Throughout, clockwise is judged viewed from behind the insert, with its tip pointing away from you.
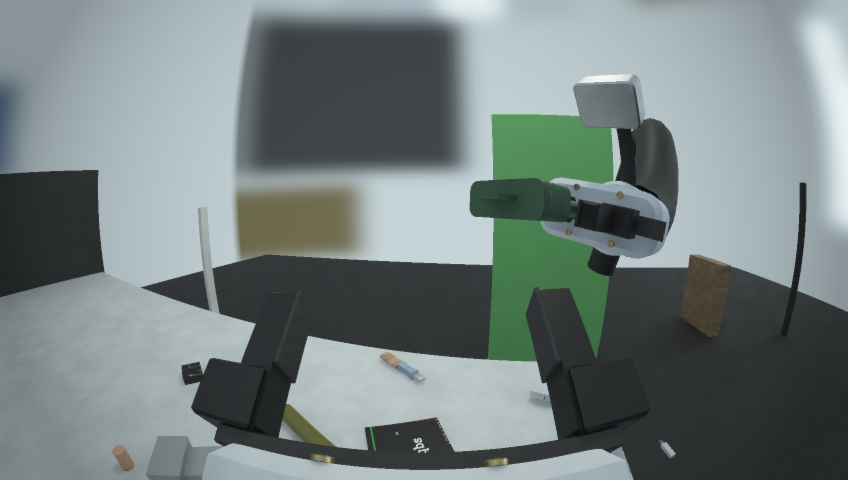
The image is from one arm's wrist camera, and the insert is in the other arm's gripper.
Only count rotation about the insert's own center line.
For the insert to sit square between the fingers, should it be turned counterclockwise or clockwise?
Counterclockwise
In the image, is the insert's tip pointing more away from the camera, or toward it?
Toward
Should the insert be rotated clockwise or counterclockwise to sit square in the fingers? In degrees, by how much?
Counterclockwise, 9 degrees
